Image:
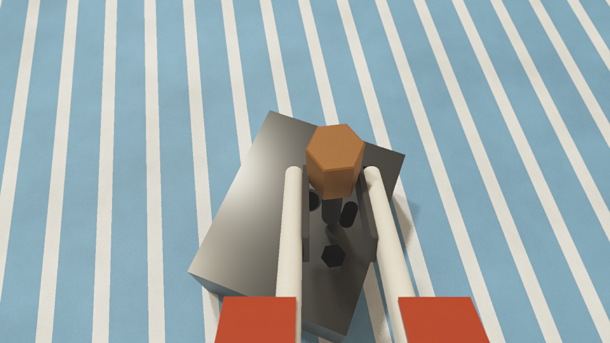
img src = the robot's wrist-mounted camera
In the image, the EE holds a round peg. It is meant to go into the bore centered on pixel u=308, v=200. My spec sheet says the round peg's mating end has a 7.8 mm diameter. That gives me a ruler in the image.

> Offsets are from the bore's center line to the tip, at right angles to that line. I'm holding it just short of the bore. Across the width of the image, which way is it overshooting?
To the right.

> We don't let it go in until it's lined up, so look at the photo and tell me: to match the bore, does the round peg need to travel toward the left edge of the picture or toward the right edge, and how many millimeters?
Toward the left edge, 9.9 mm

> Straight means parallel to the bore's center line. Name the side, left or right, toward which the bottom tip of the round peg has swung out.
right

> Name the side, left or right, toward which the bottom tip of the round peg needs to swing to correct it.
left

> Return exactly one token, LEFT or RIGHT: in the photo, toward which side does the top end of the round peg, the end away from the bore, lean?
LEFT

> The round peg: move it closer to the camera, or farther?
Farther

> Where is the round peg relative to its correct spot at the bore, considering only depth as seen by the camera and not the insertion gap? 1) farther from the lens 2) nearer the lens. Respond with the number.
2
